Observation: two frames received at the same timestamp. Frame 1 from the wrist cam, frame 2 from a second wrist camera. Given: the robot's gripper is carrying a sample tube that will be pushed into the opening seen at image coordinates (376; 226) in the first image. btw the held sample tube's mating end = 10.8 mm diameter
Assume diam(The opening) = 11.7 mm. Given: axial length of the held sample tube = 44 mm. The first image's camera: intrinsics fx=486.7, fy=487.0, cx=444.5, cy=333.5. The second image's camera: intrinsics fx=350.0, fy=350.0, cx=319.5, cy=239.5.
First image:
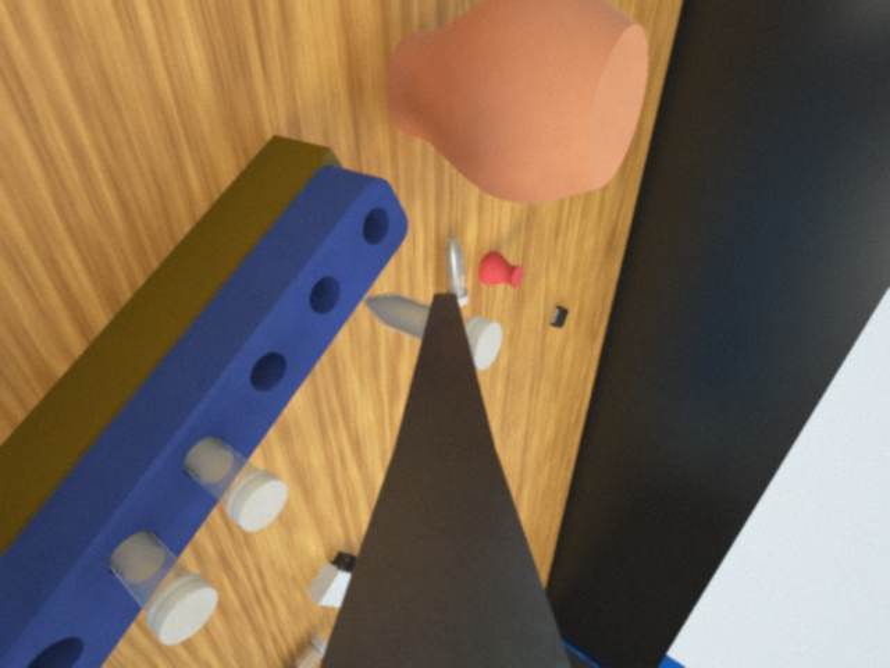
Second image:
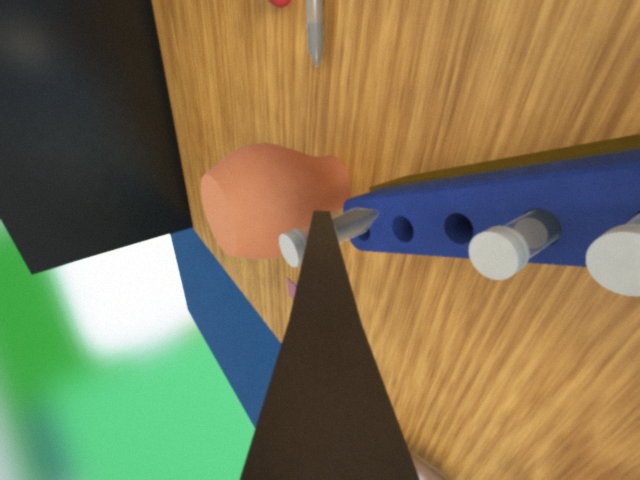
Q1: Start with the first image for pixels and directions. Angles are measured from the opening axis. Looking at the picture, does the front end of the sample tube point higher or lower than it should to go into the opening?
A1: lower
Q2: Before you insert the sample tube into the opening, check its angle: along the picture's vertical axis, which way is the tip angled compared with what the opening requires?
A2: Down
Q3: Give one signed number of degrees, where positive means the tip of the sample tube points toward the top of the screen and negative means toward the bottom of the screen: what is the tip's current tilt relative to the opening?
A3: -2
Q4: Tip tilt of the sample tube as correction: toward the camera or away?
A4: As correction, the tip should be tilted 2° toward the camera.
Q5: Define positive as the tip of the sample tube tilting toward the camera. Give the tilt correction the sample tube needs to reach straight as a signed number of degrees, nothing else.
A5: 2
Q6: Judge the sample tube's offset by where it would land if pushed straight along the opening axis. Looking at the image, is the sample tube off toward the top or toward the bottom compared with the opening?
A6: It's off toward the bottom of the image.
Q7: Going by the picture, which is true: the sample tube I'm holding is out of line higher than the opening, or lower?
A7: lower
